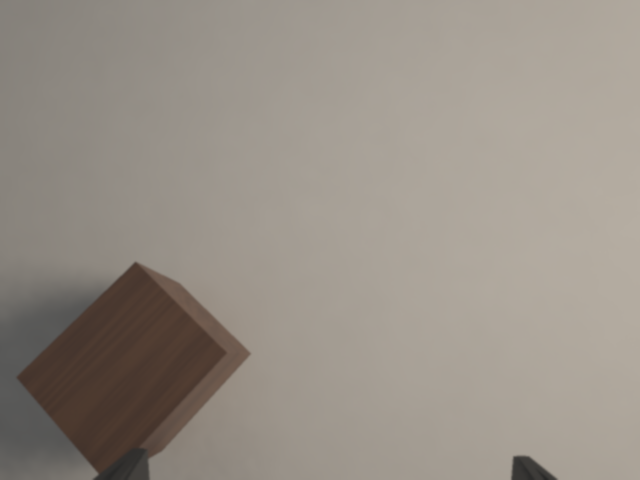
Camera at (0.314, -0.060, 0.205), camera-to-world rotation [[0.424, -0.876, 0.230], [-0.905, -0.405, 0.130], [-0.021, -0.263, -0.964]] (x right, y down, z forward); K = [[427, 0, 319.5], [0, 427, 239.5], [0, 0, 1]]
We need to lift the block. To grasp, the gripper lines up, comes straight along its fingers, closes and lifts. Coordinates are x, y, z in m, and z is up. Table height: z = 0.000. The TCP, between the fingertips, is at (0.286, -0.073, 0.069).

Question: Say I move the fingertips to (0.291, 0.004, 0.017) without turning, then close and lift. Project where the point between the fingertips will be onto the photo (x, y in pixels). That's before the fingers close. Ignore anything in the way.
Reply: (172, 341)

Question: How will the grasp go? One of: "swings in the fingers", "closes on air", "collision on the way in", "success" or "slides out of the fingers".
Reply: success

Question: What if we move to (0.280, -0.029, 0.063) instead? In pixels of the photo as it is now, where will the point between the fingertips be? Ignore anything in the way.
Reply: (192, 415)

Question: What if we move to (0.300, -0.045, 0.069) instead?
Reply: (264, 376)

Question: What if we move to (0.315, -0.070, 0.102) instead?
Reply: (368, 372)

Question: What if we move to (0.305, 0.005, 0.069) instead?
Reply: (131, 293)

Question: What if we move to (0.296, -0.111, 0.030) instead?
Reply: (432, 462)

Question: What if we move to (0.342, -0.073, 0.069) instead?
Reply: (402, 292)
